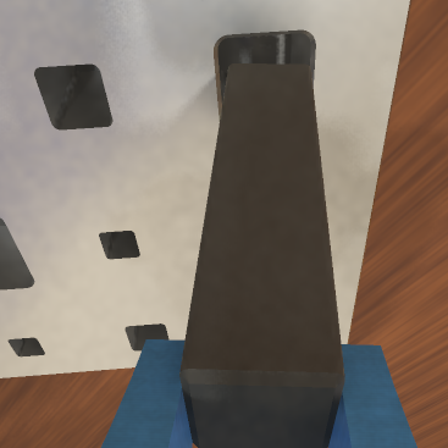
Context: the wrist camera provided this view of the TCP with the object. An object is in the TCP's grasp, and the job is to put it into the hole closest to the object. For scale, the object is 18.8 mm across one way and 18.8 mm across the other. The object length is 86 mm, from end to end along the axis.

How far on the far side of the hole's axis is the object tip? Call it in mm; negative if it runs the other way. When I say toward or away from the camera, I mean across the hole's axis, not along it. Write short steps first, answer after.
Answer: Leading end at [268, 102], hole at [265, 85]
Gap along the axis ≈ 3.1 mm
Pushed straight in, it lands at [267, 97]
Its miss has a component of 11.5 px away from the camera
Scale that way ≈ 4.1 px/mm
Offset = 11.5 / 4.1 = 2.8 mm
Answer: +2.8
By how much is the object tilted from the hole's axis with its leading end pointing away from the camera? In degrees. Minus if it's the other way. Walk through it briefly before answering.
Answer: If it were straight, the object would be seen about 26° from end-on
It's seen about 25° from end-on
Its back end leans 26 - 25 = 1° toward the camera, so its leading end points away from the camera
Answer: +1
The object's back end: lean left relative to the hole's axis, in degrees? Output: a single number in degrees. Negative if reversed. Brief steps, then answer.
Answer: Leading end at [268, 102]
50 mm back along its center line: [265, 236]
If it were straight, that would be at [296, 236]
The difference has a component of 30.6 px left
At about 5.8 px/mm, that's 30.6 / 5.8 = 5.3 mm
Its back end leans asin(5.3 / 50) = 6° that way, so its leading end points right
Answer: +6
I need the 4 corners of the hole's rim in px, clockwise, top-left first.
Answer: [216, 40], [312, 34], [307, 125], [224, 131]
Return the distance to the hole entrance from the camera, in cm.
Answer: 13.1 cm
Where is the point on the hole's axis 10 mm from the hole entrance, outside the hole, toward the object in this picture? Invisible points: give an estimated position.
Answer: [269, 105]
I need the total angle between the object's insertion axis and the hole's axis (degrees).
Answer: 6 deg
